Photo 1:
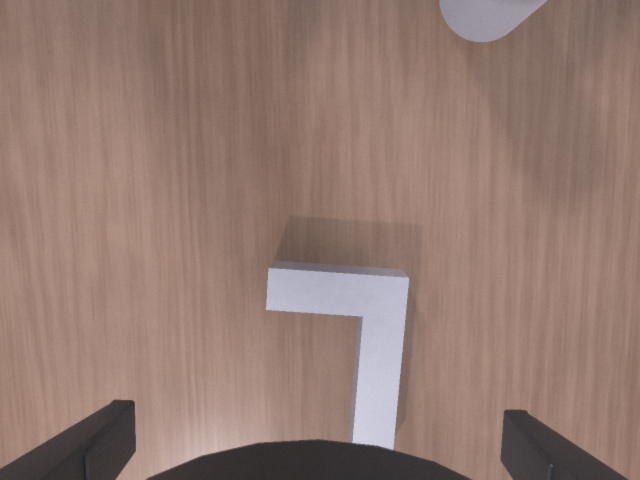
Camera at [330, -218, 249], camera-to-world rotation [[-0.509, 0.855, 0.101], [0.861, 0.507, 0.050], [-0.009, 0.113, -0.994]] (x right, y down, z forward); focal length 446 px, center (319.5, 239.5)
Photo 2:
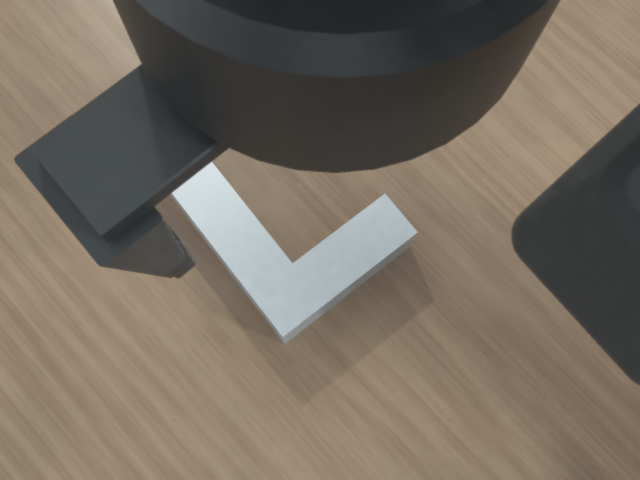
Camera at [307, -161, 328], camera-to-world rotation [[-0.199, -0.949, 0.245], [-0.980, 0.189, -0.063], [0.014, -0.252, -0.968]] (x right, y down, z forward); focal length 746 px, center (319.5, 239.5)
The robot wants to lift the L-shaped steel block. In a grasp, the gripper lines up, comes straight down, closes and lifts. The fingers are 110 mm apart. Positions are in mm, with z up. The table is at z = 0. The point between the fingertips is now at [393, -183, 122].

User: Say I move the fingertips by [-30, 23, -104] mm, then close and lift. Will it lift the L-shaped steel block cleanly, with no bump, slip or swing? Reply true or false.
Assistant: false

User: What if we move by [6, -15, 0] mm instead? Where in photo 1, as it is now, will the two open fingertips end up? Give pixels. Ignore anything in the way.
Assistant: [82, 417] and [448, 426]

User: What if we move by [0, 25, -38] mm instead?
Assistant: [232, 404] and [515, 411]

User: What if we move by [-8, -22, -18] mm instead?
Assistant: [110, 347] and [437, 355]

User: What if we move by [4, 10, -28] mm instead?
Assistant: [188, 408] and [488, 416]
